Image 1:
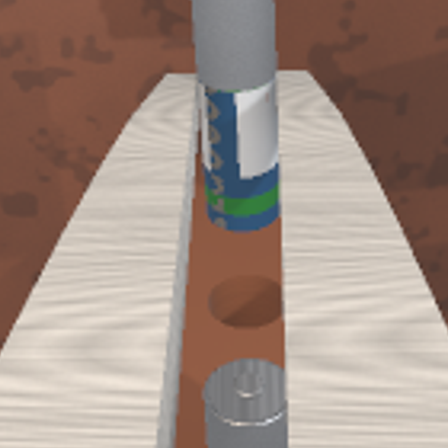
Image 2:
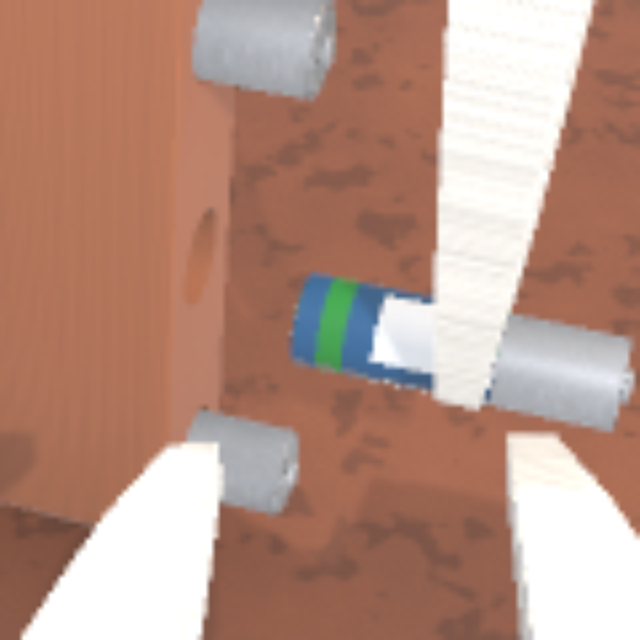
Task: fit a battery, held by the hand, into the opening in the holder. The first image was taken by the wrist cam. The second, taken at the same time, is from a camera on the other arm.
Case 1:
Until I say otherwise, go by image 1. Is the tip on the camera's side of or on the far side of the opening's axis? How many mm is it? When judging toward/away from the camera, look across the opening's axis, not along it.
Far side, 7.0 mm

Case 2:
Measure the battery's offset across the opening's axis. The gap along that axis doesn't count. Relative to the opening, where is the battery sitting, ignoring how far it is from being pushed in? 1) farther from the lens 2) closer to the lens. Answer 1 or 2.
1
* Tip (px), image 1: (243, 210)
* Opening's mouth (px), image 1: (247, 300)
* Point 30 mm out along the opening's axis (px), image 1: (241, 172)
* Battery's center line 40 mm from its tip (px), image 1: (234, 26)
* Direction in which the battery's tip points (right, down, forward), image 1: [0.05, 0.87, 0.49]
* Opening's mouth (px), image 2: (200, 258)
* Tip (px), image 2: (301, 317)
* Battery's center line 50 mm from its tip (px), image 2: (623, 385)
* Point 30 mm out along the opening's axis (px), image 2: (391, 299)
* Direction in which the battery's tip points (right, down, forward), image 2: [-0.97, -0.21, 0.14]
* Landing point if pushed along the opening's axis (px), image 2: (199, 294)
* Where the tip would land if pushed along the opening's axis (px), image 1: (246, 277)

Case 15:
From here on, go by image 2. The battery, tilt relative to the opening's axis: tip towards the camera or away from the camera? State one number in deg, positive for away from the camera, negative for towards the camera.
0.0
